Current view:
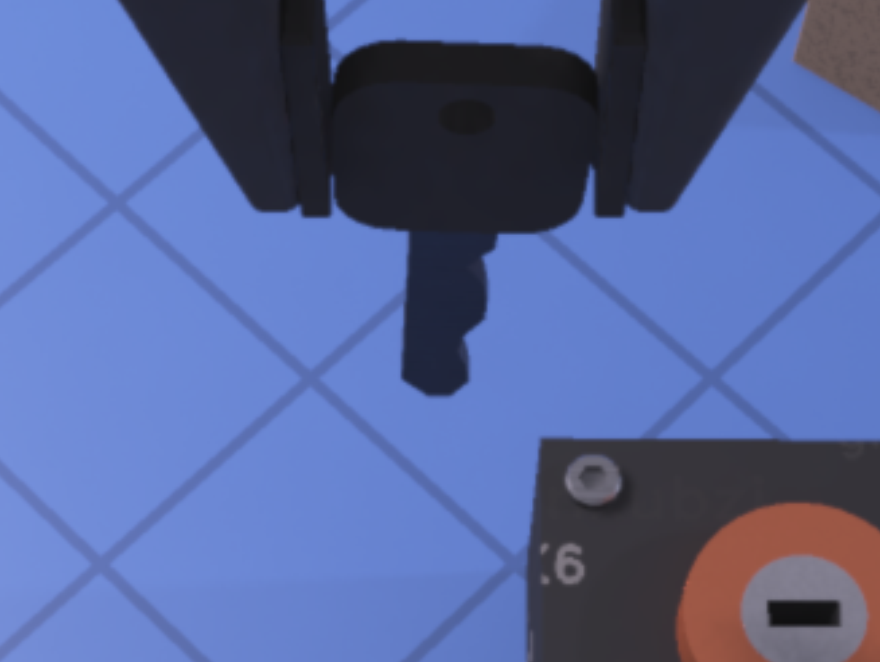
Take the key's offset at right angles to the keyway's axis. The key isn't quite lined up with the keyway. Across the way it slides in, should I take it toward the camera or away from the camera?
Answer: toward

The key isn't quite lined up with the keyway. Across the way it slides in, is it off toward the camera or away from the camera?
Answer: away

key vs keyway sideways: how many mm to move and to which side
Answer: 38.2 mm, right

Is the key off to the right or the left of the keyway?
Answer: It's off to the left.

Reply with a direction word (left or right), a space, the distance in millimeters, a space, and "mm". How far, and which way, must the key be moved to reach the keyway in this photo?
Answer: right 38.2 mm

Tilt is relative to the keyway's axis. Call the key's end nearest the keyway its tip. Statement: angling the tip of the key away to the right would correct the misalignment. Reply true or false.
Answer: true

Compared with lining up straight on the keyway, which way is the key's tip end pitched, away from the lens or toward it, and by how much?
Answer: Away from the lens, 1.6°
